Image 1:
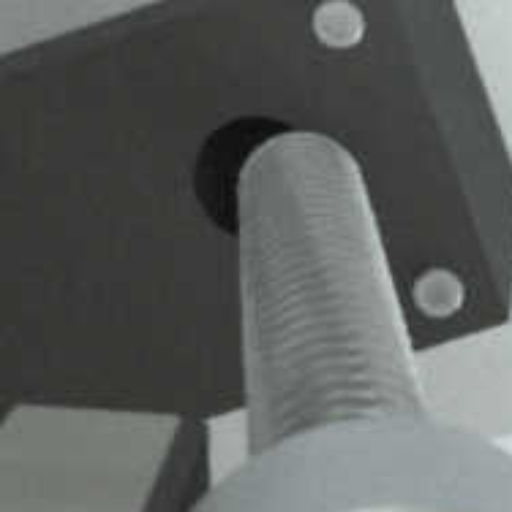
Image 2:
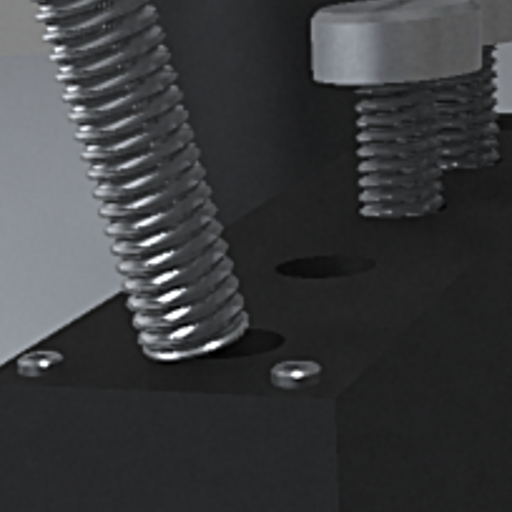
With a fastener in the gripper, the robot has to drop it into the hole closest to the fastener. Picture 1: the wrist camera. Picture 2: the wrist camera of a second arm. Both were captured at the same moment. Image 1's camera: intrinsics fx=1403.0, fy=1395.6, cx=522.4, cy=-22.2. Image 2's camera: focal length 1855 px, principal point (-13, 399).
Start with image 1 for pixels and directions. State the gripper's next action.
Tilt the fastener's tail end 14 deg left and 5 deg up in the image, pivoting on its tip. Shift the fastener 4.4 mm left. Then guide it straight in.
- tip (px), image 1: (300, 187)
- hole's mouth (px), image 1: (257, 179)
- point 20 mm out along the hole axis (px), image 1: (205, 245)
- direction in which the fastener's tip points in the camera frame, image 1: [-0.21, -0.21, 0.95]
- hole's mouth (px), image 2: (226, 343)
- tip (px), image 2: (196, 338)
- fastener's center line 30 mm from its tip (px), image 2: (114, 73)
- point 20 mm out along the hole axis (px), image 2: (215, 159)
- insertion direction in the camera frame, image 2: [0.09, 0.96, 0.28]
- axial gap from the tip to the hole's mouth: 1.5 mm
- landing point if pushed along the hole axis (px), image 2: (197, 352)
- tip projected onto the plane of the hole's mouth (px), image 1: (302, 183)
